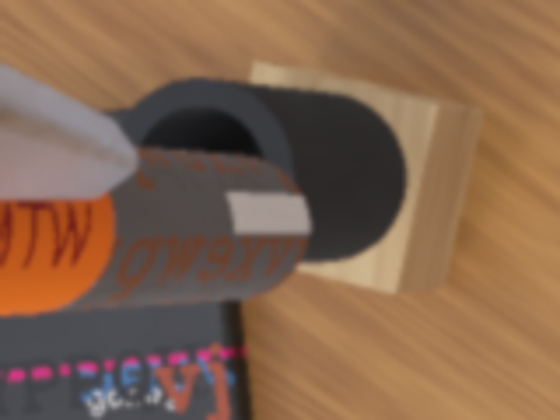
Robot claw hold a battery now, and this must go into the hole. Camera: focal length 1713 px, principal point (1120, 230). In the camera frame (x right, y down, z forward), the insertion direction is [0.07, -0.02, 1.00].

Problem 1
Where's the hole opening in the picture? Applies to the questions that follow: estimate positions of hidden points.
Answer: (199, 174)
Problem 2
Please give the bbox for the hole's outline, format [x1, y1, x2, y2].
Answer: [134, 106, 265, 243]
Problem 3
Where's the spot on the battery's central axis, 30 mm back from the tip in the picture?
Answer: (39, 225)
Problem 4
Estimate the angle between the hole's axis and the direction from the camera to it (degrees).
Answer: 32.2°
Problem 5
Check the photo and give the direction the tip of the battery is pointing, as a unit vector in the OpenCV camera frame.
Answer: [0.05, 0.00, 1.00]
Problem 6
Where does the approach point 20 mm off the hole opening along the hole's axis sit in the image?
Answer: (75, 172)
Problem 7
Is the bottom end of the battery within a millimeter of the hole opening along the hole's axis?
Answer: no
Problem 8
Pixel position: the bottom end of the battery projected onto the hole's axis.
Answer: (113, 172)
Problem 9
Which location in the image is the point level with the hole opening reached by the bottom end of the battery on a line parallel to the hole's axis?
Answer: (318, 225)
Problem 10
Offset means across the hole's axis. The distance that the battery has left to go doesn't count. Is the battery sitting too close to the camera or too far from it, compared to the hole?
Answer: Too close
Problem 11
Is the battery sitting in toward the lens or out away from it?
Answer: in
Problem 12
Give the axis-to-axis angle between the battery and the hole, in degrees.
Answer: 1.8°
